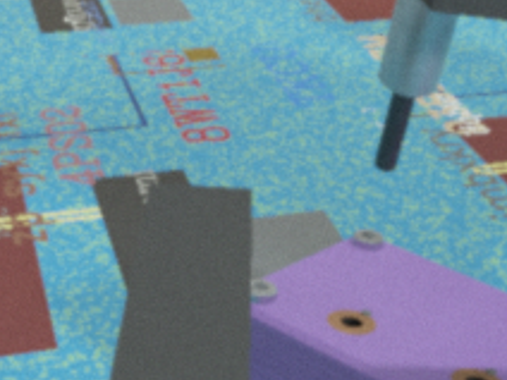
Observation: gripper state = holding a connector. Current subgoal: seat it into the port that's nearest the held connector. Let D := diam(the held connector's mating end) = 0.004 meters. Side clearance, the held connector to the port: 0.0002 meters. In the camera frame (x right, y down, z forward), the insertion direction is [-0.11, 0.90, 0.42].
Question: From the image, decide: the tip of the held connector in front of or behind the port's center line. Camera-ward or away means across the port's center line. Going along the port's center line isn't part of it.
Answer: In front

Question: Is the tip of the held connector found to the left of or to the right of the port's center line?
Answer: Right

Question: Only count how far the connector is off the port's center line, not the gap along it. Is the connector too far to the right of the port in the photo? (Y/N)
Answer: Y

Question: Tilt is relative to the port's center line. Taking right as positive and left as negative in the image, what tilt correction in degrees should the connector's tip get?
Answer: 4°

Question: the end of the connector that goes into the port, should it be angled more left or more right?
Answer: right

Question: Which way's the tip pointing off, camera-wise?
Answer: Away from the camera.

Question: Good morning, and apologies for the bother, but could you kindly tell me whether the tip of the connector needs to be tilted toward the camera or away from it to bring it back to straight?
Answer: Toward

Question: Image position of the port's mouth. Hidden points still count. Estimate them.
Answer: (351, 322)

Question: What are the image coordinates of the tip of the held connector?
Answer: (384, 167)

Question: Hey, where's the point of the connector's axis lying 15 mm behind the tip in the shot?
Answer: (403, 95)

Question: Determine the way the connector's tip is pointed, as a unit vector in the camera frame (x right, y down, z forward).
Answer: [-0.13, 0.74, 0.65]

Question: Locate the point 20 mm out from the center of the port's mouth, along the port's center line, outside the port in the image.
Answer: (368, 225)

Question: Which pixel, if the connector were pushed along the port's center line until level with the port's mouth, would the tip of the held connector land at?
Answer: (355, 332)

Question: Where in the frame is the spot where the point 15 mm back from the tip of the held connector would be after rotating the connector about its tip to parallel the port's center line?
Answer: (398, 83)
